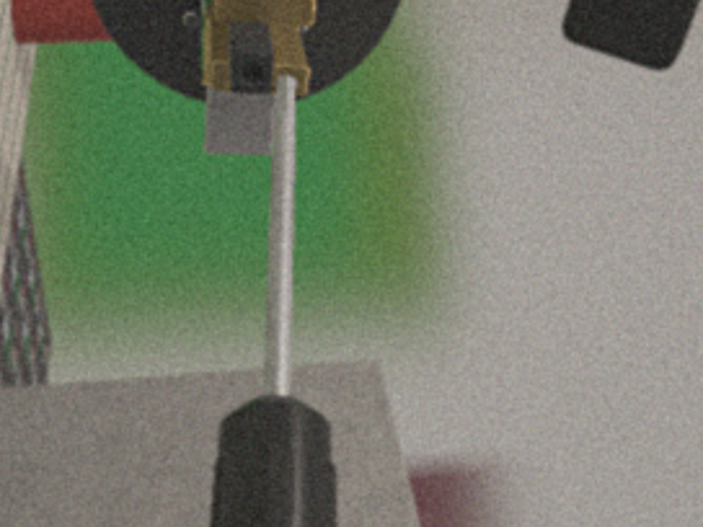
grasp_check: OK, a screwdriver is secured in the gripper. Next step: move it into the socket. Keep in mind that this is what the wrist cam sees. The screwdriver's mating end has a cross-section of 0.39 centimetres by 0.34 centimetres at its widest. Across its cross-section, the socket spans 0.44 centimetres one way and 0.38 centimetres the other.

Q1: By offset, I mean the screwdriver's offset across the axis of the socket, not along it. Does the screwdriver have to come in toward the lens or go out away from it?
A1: in

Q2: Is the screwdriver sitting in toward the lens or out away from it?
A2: out

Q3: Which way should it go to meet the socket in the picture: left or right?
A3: Left

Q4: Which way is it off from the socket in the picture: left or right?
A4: Right

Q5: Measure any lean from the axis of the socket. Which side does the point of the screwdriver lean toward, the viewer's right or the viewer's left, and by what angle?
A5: The viewer's right, 8°

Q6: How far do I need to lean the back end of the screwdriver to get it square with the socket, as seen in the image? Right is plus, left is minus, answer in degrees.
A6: 8°

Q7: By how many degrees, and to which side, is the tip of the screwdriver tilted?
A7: 8° to the right

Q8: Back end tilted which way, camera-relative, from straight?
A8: Away from the camera.
